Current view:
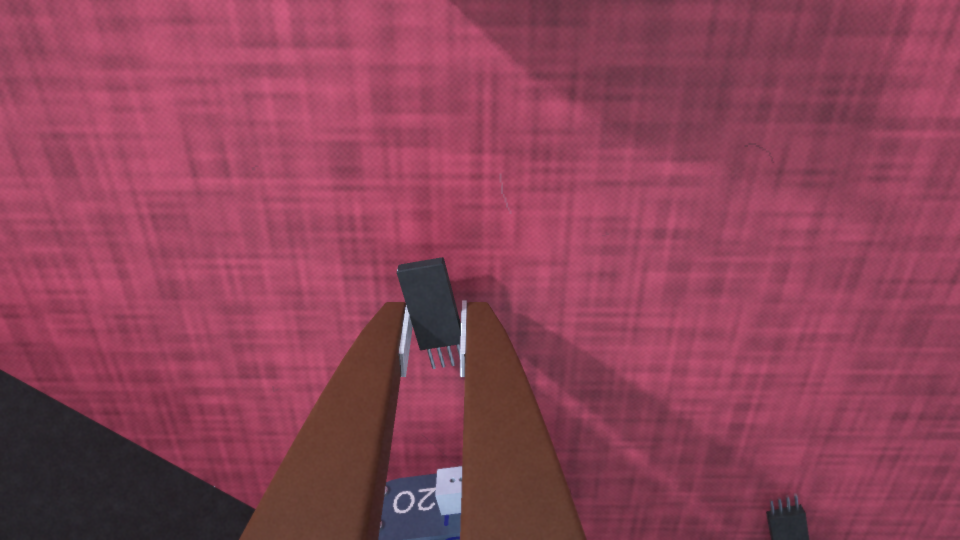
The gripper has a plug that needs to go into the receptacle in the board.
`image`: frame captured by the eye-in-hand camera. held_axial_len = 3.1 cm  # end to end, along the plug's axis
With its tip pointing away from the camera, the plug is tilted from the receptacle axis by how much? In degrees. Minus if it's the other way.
-1
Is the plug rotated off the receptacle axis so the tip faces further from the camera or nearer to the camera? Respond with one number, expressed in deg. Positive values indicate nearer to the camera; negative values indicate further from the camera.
1
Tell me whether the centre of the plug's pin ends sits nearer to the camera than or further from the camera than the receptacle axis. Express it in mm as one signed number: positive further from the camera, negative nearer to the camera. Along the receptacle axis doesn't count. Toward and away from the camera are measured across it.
4.6
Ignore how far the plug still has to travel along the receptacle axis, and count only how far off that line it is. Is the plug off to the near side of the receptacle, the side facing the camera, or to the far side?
far
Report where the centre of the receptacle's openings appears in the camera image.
x=466, y=478
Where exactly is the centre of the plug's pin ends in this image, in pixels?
x=448, y=365
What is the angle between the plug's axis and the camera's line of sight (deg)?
54°
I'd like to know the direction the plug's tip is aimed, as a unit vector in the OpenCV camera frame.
[0.19, 0.85, 0.48]
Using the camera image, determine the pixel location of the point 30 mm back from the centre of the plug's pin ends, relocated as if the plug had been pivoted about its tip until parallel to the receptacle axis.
x=422, y=266
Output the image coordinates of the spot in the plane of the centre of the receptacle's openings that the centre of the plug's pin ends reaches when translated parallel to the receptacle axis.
x=473, y=463
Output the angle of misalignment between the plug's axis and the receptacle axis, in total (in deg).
1°
